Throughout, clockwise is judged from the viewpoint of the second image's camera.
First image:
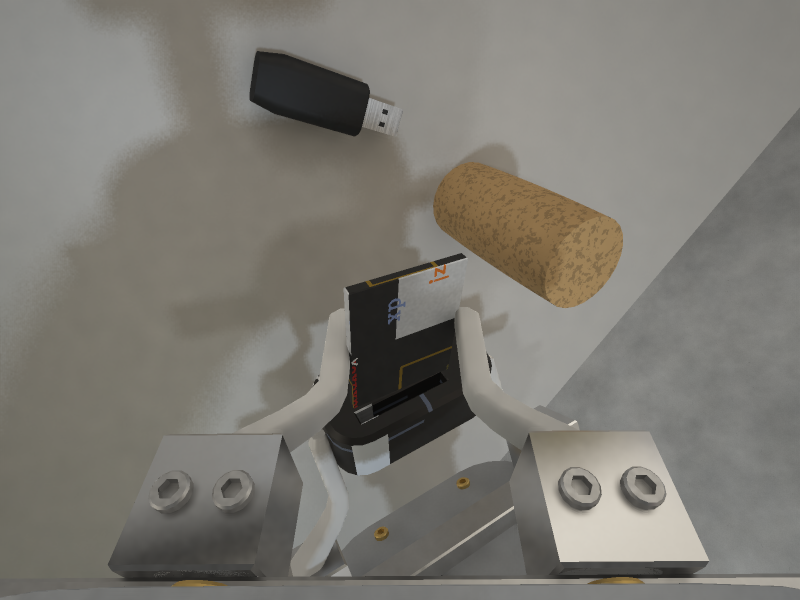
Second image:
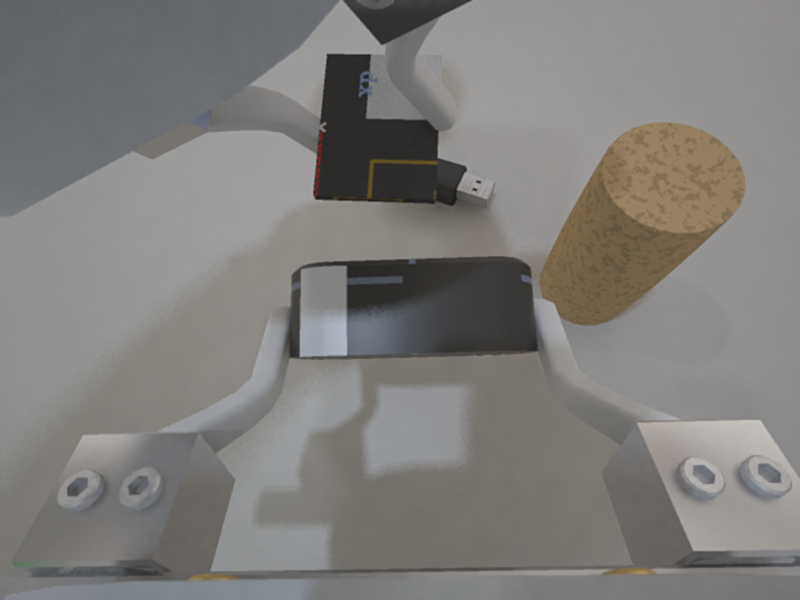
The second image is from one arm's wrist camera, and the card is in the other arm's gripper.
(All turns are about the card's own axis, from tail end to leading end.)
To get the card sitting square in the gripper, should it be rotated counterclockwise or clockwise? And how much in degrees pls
28.7° counterclockwise
